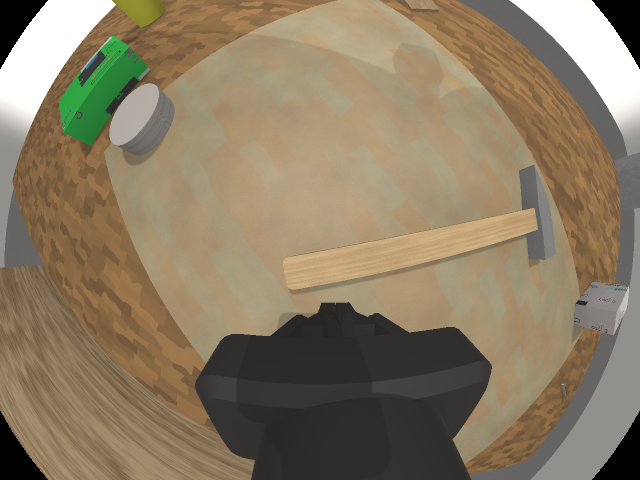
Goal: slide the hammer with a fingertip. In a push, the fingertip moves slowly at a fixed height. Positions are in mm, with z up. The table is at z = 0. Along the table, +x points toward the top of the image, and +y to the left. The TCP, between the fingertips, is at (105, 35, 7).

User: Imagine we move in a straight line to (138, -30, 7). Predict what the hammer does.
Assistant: It slides along with almost no turn.
